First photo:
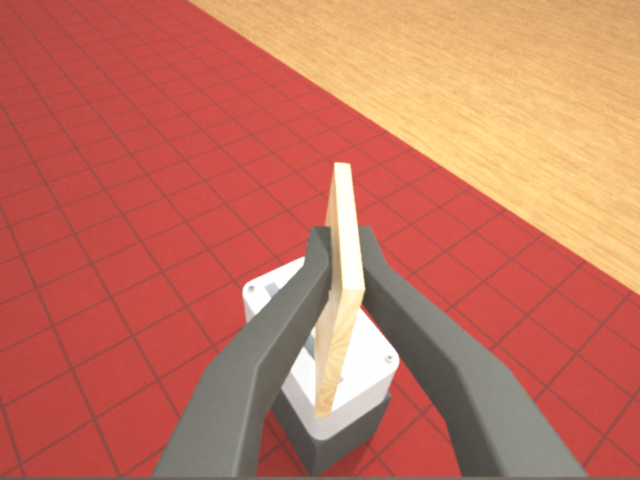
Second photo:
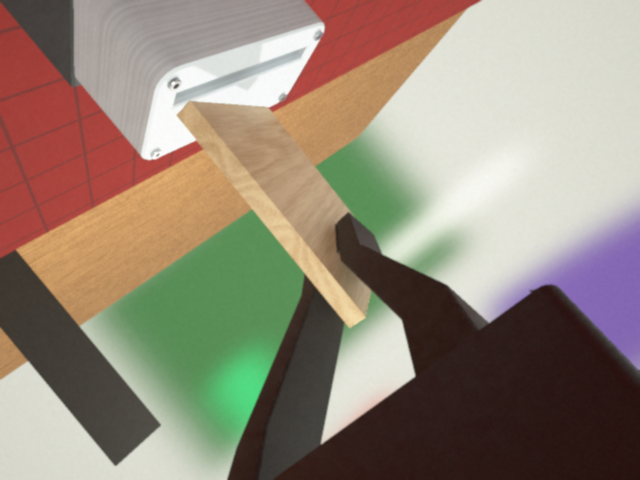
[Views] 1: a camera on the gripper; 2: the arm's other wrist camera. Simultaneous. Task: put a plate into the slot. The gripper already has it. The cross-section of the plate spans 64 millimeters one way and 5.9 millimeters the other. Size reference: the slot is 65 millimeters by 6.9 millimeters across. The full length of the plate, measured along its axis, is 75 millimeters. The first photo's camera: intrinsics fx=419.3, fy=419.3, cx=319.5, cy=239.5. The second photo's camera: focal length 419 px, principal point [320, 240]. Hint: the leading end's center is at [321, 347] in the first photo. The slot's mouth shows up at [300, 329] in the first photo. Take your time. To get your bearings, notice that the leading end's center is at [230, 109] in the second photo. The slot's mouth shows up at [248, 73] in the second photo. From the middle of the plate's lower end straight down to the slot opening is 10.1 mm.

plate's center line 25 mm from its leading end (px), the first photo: [328, 311]
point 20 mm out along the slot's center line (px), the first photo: [301, 305]
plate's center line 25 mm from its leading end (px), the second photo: [277, 168]
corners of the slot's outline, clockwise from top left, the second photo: [177, 93], [309, 46], [301, 58], [173, 107]
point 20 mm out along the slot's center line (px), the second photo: [284, 115]
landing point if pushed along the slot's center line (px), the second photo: [211, 86]
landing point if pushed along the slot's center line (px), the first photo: [319, 357]
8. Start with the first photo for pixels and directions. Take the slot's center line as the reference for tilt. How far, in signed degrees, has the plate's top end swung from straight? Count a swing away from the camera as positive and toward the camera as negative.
+6°
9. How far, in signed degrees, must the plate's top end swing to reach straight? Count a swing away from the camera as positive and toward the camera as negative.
-6°
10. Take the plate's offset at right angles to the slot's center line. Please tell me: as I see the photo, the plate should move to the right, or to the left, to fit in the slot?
To the left
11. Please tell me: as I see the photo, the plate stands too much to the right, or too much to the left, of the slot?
Too much to the right
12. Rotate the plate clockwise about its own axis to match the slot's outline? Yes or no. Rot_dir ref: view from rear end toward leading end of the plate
no
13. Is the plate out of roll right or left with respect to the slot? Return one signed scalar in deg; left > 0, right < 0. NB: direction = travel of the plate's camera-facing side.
33
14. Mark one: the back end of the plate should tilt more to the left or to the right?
left
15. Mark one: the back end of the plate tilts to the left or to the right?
right
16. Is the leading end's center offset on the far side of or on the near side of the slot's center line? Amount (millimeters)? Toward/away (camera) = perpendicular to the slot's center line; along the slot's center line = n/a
14.4 mm to the near side
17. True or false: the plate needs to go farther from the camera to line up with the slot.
True
